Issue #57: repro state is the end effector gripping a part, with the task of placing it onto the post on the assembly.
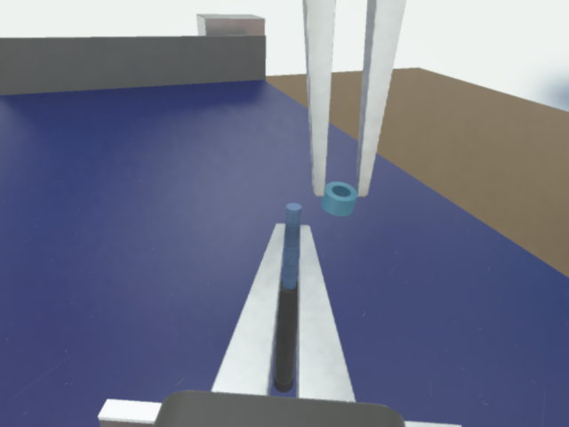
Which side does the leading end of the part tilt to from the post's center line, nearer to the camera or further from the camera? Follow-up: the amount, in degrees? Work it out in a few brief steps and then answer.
If it were straight, the part would be seen about 62° from end-on
It's seen about 55° from end-on
Its back end leans 62 - 55 = 7° nearer to the camera, so its leading end points further from the camera
So: further, 7 degrees
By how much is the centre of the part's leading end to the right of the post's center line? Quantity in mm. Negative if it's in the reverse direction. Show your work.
Leading end at (336, 206), post at (293, 206)
Gap along the axis ≈ 1.7 mm
Pushed straight on, it lands at (336, 209)
Its miss has a component of 42.6 px to the right
Scale that way ≈ 1.76 px/mm
Offset = 42.6 / 1.76 = 24.2 mm
So: 24.2
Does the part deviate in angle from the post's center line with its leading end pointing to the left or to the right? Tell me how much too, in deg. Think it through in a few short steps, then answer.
Leading end at (336, 206)
10 mm back along its center line: (340, 192)
If it were straight, that would be at (338, 190)
The difference has a component of 2.0 px to the right
At about 1.83 px/mm, that's 2.0 / 1.83 = 1.1 mm
Its back end leans asin(1.1 / 10) = 6° that way, so its leading end points to the left
So: left, 6 degrees
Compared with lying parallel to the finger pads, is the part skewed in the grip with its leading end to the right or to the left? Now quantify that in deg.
left, 6 degrees
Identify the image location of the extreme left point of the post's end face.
(286, 205)
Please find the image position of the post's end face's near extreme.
(293, 210)
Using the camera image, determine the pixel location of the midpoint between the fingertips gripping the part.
(339, 195)
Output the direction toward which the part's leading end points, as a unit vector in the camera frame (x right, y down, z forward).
[-0.13, 0.78, 0.62]
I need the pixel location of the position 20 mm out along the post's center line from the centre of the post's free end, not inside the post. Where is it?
(295, 174)
